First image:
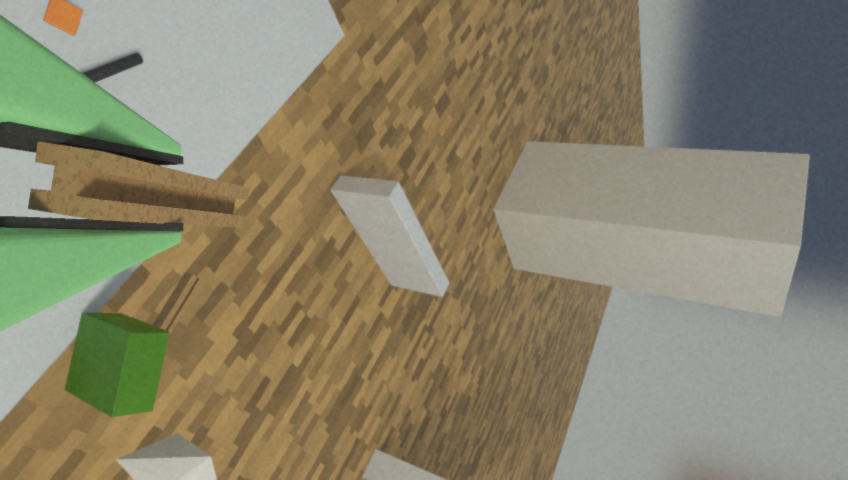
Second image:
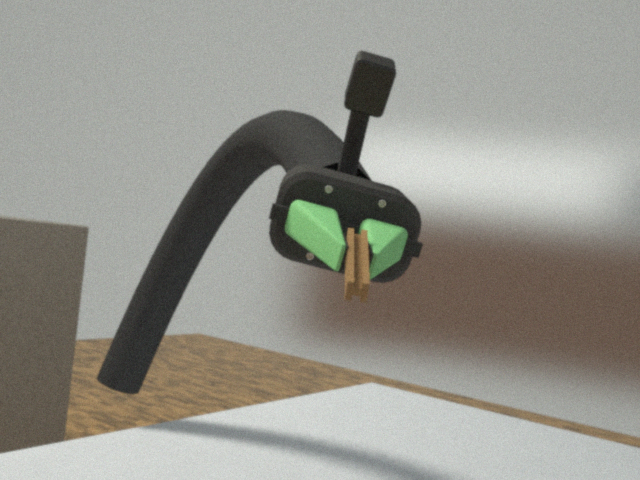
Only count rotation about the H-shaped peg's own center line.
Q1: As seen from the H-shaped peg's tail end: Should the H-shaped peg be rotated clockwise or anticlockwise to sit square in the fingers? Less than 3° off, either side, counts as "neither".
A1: anticlockwise
